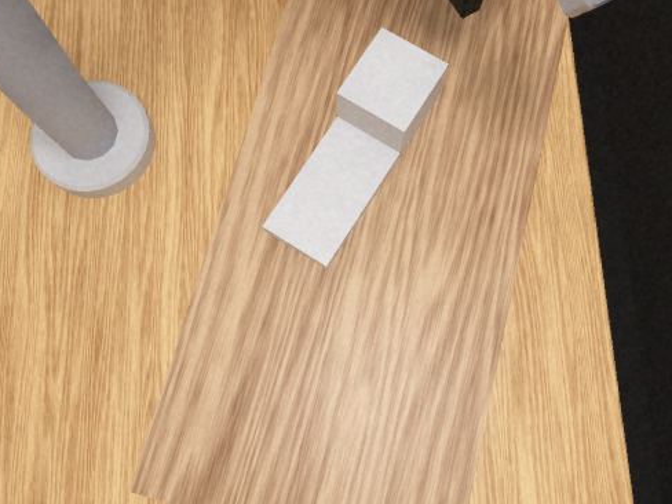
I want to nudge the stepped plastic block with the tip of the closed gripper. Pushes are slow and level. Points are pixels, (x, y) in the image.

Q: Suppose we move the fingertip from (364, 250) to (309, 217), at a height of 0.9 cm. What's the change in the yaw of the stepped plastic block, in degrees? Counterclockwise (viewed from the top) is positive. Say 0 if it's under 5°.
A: -23
